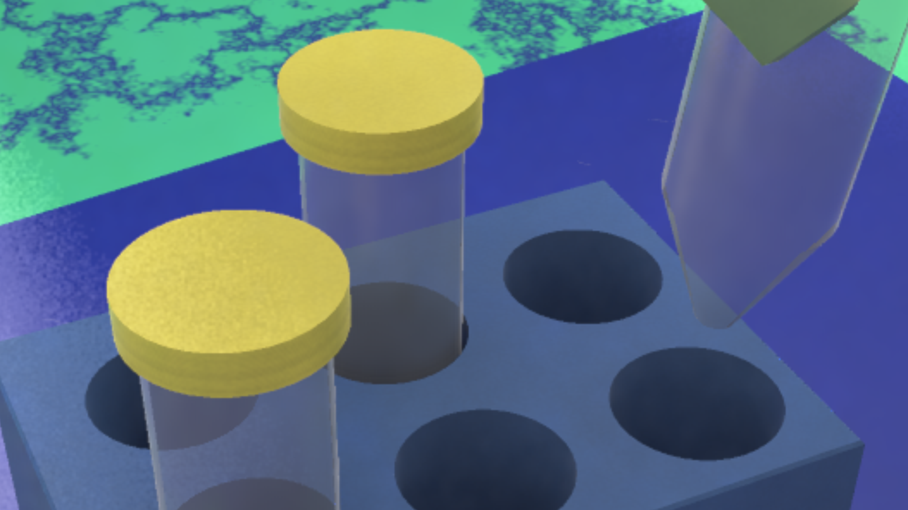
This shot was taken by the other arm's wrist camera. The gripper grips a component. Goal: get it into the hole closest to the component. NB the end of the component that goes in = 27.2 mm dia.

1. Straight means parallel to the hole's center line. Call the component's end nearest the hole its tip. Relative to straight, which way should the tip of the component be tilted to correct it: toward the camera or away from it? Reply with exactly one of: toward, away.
toward
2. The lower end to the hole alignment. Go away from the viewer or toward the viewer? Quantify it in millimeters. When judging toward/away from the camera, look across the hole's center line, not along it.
Away, 1.9 mm
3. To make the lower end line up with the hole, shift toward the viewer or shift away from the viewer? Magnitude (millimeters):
Away, 1.9 mm
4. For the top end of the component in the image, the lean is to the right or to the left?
right
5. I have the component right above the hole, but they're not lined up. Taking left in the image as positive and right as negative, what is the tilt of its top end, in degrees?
-7°
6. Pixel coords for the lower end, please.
[714, 314]
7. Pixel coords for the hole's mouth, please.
[696, 401]
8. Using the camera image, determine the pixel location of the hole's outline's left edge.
[609, 390]
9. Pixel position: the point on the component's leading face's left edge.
[694, 310]
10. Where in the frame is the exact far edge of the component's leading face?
[716, 300]
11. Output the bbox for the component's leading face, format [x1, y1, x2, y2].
[694, 300, 735, 329]
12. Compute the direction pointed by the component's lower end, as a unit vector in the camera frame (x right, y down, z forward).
[-0.09, 0.68, 0.73]
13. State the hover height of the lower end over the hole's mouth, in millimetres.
20.1 mm
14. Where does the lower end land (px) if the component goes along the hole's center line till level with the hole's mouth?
[701, 409]
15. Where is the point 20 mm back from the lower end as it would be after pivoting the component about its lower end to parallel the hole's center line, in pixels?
[729, 210]
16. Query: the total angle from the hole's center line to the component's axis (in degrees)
8°
